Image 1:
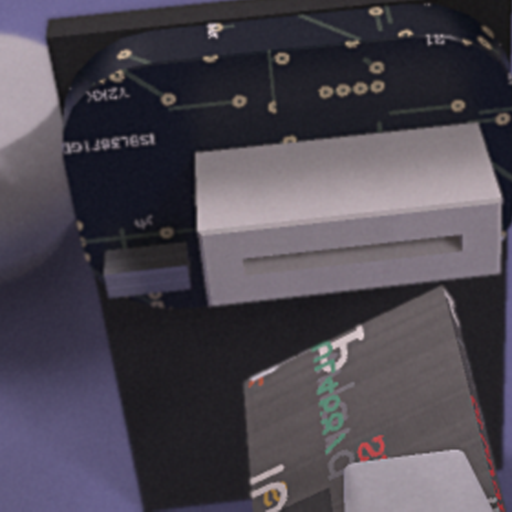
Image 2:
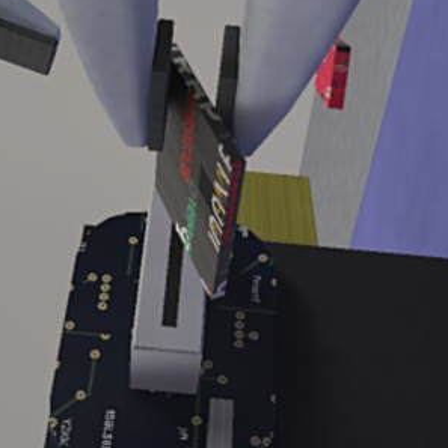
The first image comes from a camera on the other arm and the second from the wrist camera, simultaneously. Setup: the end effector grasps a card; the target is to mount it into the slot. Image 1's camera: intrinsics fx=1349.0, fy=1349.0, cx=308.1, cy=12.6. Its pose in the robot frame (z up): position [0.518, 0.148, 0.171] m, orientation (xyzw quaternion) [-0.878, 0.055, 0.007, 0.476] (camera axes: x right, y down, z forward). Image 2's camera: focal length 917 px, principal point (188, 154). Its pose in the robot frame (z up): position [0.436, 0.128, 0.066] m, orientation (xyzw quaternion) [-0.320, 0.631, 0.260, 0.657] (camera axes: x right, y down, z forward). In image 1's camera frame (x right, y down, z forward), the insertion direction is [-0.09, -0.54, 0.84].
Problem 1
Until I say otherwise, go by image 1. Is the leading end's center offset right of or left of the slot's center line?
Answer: Left
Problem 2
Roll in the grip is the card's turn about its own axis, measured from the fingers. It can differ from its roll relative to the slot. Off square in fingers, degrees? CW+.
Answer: -27°
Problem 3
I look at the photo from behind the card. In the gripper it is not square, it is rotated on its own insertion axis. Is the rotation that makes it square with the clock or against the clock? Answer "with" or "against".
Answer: with
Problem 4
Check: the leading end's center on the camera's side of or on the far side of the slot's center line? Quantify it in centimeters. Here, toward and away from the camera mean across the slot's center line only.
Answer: Far side, 0.16 cm
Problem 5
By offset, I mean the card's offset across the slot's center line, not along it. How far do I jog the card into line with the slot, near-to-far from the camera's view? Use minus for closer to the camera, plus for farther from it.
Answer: -1.6 mm
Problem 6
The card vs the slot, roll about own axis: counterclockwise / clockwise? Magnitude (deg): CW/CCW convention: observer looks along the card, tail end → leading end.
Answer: Counterclockwise, 27°
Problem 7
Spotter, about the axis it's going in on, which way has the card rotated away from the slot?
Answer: Counterclockwise
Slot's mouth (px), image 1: (353, 255)
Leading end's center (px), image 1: (346, 338)
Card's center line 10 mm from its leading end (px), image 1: (358, 414)
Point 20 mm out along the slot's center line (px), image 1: (377, 395)
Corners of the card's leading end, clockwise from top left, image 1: (243, 380), (442, 283), (451, 296), (253, 391)
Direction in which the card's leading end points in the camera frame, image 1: [-0.10, -0.54, 0.84]
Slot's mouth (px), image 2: (174, 265)
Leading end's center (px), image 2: (187, 239)
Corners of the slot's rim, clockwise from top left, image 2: (173, 208), (187, 209), (176, 327), (161, 326)
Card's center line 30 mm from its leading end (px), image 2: (201, 109)
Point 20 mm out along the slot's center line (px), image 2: (181, 191)
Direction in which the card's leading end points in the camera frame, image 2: [-0.06, 0.66, 0.75]
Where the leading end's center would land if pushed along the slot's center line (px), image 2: (183, 276)
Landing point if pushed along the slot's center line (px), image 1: (335, 268)
